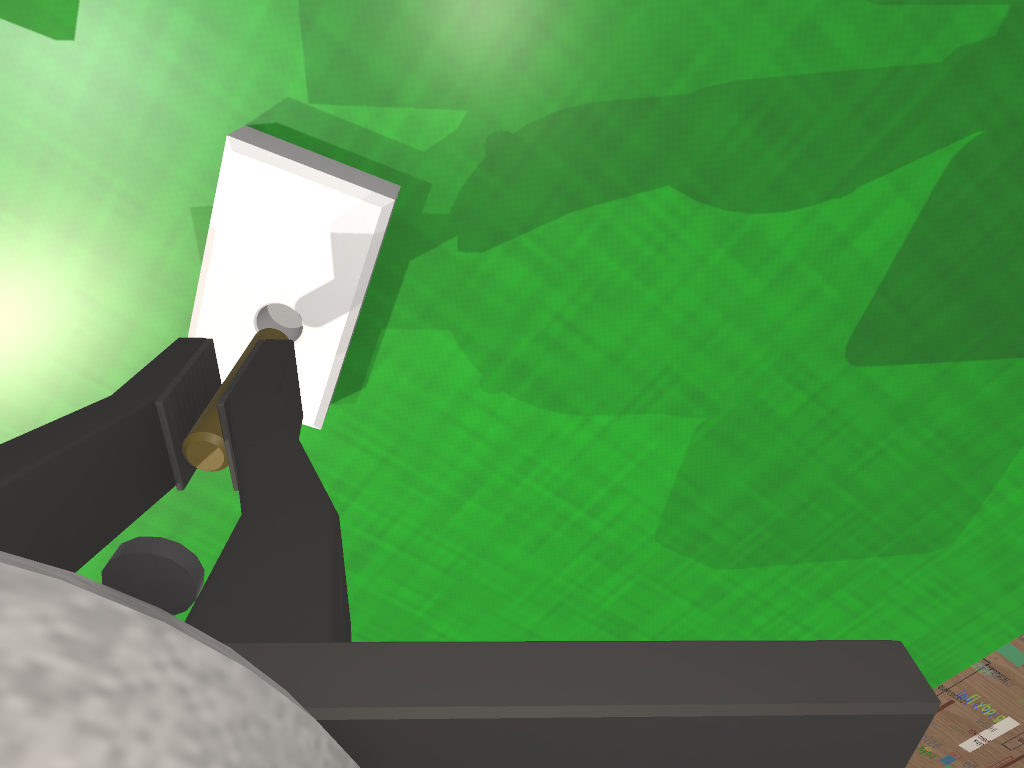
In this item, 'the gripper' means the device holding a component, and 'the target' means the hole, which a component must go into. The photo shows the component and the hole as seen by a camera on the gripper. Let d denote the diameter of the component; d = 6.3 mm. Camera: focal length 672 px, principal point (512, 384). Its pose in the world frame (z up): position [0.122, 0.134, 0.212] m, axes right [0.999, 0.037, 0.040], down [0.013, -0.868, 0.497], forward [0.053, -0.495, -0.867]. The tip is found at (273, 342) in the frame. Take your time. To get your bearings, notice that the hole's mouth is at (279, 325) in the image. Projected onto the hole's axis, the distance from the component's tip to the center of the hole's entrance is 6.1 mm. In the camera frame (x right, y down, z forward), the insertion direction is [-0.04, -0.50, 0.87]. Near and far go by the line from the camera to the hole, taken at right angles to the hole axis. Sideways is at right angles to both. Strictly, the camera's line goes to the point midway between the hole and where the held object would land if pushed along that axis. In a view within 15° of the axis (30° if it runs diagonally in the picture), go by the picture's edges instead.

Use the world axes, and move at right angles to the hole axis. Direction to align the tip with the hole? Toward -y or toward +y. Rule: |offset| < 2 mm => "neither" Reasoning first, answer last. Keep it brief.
Move to the right ≈ -0.7 mm, along [0.83, -0.56, 0.00]
Move further from the camera ≈ -0.1 mm, along [-0.56, -0.83, 0.00]
y: -0.7 × -0.56 + -0.1 × -0.83 = 0.5 mm
Answer: neither
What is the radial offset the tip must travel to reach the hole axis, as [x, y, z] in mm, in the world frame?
[-0.6, 0.5, 0.0]
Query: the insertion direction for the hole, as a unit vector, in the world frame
[0.00, 0.00, -1.00]
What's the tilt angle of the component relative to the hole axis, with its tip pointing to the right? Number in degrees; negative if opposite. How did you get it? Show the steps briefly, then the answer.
Tip at (273, 342)
30 mm back along its center line: (212, 443)
If it were straight, that would be at (212, 443)
The difference has a component of 0.0 px to the right
At about 8.0 px/mm, that's 0.0 / 8.0 = 0.0 mm
Its tail end leans asin(0.0 / 30) = 0° that way
Answer: 0
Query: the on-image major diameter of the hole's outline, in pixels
48
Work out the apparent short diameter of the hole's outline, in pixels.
39
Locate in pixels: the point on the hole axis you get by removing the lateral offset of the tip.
(269, 340)
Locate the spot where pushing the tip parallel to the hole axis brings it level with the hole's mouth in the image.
(282, 327)
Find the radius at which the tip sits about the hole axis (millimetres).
0.7
